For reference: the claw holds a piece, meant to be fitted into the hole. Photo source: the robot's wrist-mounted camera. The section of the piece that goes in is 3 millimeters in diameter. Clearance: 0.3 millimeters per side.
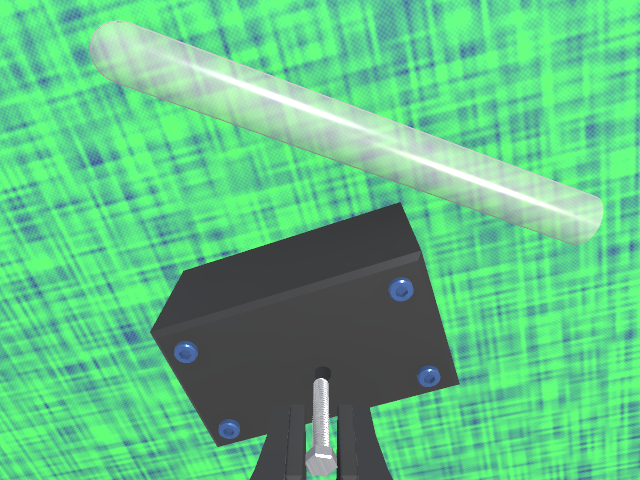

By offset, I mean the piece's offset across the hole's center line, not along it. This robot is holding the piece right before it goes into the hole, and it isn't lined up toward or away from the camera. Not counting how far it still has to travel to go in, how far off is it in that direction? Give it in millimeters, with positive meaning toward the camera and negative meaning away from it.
-1.0 mm
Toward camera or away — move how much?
1.0 mm toward the camera.
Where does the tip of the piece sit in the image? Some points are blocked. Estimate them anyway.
[321, 383]
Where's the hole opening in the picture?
[322, 373]
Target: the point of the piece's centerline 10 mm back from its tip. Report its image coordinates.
[321, 422]
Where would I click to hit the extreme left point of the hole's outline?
[313, 373]
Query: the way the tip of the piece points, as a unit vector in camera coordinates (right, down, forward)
[0.00, -0.41, 0.91]
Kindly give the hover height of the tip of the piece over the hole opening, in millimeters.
1.7
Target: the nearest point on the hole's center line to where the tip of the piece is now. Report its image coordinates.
[322, 379]
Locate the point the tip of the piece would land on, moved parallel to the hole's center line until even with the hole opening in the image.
[321, 377]
